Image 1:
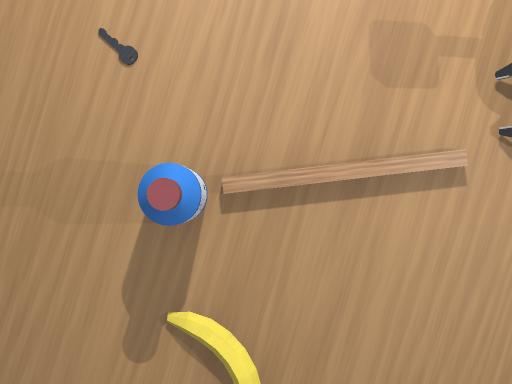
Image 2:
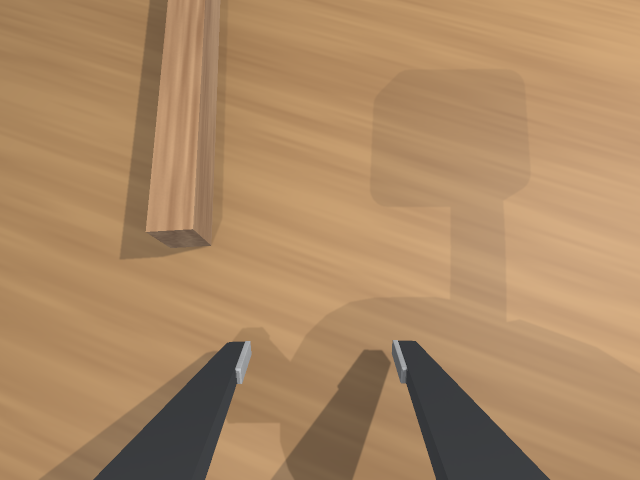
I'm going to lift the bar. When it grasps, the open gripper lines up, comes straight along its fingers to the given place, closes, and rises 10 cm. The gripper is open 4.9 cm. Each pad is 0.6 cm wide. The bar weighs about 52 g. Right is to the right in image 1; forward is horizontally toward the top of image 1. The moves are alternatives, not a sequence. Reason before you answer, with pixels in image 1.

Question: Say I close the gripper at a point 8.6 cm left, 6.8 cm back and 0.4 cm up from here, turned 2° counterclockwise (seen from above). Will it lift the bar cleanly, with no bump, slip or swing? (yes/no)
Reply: Open fingertips: (412, 146) and (418, 194)
Their height above the table: 1.3 cm
Way in: clear.
The fingers overlap it by 1.1 cm from their tips.
Width at the pads: 1.6 cm
Once gripped, the pads press on it head-on.
Weight: about 52 g
Center of mass: (343, 171)
The pads can hold that.
Answer: yes

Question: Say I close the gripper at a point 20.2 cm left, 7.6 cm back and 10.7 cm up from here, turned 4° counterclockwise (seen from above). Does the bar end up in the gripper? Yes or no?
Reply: Open fingertips: (305, 146) and (313, 202)
Their height above the table: 11.6 cm
Way in: clear.
Between the pads: nothing. They close 11.5 cm short of it.
Answer: No

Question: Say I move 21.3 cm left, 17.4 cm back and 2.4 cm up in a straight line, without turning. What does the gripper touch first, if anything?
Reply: Path of the gripper's tip: (498, 103) to (292, 276)
Height above the table: 0.9 cm to 3.4 cm
After 4.6 cm, a finger hits the bar at (465, 162).
Answer: The bar

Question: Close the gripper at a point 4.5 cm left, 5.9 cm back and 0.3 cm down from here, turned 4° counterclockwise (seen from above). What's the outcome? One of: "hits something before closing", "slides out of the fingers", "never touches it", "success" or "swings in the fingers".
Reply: Open fingertips: (450, 137) and (456, 184)
Their height above the table: 0.7 cm
Way in: clear.
The fingers overlap it by 1.7 cm from their tips.
Width at the pads: 1.6 cm
Once gripped, the pads press on it head-on.
Weight: about 52 g
Center of mass: (343, 171)
The pads can hold that.
Answer: success

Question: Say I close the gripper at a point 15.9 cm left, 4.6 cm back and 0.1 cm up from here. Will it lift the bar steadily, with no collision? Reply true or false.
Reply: Open fingertips: (342, 124) and (345, 172)
Their height above the table: 1.0 cm
Way in: a finger hits the bar at (356, 172).
Answer: false

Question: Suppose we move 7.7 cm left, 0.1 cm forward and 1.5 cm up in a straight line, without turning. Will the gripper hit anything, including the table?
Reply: Path of the gripper's tip: (498, 103) to (427, 100)
Height above the table: 0.9 cm to 2.4 cm
Nothing is in the way.
Answer: No

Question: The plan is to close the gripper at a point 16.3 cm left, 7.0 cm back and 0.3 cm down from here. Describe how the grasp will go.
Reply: Open fingertips: (337, 148) and (340, 196)
Their height above the table: 0.6 cm
Way in: clear.
The fingers overlap it by 2.0 cm from their tips.
Width at the pads: 1.7 cm
Once gripped, the pads press on it head-on.
Weight: about 52 g
Center of mass: (343, 171)
The pads can hold that.
Answer: It's held firmly, and lifts cleanly.

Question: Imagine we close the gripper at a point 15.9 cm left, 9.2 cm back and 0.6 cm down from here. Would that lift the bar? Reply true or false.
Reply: Open fingertips: (341, 170) and (344, 217)
Their height above the table: 0.4 cm
Way in: a finger hits the bar at (357, 167).
Answer: false
